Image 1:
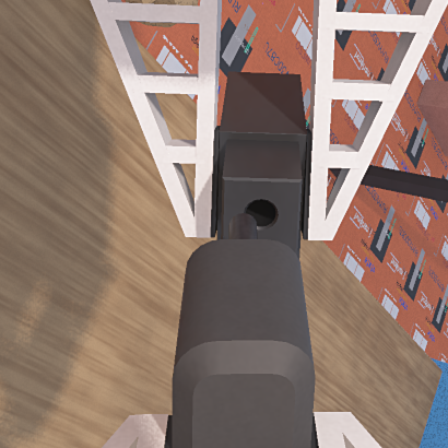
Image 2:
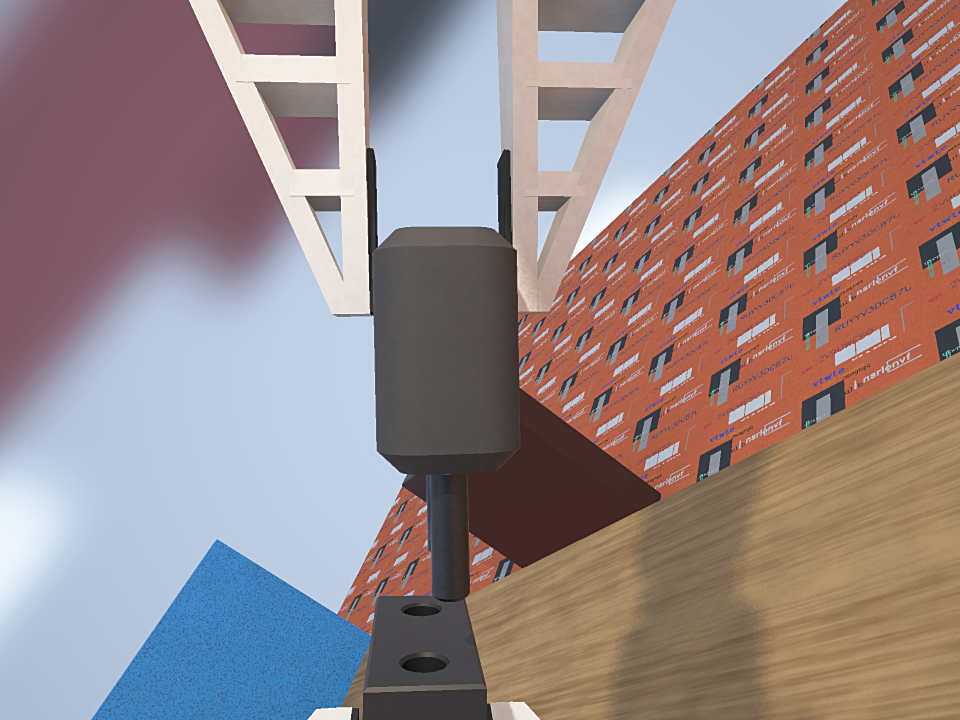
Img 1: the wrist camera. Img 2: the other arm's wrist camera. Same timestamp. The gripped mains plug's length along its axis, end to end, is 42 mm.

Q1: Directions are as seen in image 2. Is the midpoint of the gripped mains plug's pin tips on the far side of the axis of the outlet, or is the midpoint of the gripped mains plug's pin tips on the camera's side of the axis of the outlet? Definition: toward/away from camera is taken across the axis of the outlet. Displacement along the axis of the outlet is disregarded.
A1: camera's side
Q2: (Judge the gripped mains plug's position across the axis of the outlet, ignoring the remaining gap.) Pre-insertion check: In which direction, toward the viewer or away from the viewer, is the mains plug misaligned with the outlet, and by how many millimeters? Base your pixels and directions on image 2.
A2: Toward the viewer, 3.0 mm
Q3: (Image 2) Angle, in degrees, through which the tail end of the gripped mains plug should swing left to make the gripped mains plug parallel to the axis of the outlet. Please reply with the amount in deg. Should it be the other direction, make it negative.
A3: -2
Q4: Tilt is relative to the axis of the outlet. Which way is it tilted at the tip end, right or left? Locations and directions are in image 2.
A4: right
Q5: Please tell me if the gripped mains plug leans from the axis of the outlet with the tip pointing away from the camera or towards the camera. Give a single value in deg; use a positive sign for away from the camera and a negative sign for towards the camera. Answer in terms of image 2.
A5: 1
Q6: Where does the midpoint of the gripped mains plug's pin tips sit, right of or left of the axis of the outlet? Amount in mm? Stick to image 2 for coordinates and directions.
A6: right, 3.0 mm
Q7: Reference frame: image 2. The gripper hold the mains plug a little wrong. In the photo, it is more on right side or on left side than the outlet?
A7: Right side
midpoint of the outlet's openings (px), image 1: (258, 262)
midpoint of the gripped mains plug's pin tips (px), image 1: (241, 275)
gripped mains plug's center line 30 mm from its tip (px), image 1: (241, 406)
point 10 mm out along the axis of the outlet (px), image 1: (258, 296)
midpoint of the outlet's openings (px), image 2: (422, 633)
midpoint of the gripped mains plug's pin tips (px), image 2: (446, 572)
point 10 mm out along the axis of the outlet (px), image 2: (423, 557)
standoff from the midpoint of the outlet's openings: 8.8 mm
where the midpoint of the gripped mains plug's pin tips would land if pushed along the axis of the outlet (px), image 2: (446, 641)
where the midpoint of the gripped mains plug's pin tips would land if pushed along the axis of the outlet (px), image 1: (242, 246)
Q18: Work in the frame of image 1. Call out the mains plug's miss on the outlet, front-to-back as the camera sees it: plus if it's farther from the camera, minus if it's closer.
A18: -3.1 mm
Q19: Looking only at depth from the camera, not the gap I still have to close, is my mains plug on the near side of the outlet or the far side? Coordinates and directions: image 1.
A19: It's on the near side.
